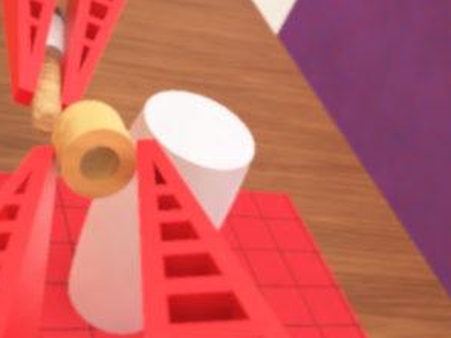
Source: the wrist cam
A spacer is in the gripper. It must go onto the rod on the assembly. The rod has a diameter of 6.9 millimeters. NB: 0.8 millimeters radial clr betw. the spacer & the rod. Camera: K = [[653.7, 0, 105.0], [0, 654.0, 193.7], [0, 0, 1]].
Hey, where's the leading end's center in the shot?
(87, 133)

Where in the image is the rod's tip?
(46, 122)

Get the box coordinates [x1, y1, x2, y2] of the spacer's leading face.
[51, 100, 122, 165]

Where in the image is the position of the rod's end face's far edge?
(47, 131)

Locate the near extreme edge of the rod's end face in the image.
(46, 113)

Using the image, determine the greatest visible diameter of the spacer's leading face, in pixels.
71 px

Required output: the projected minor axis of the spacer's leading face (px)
64 px

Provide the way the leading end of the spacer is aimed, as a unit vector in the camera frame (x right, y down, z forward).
[-0.19, -0.49, 0.85]

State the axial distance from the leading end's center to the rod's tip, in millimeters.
8.3 mm

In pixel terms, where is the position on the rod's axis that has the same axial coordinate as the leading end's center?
(46, 138)

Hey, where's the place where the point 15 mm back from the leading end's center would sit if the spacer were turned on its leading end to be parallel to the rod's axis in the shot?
(90, 164)

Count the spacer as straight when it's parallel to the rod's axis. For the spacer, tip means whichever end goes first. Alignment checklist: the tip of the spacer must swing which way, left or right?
right

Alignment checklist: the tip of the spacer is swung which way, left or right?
left

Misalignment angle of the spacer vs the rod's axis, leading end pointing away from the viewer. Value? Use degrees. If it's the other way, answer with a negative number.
0.9

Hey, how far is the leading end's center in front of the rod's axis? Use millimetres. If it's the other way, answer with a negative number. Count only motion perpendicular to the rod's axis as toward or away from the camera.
0.7
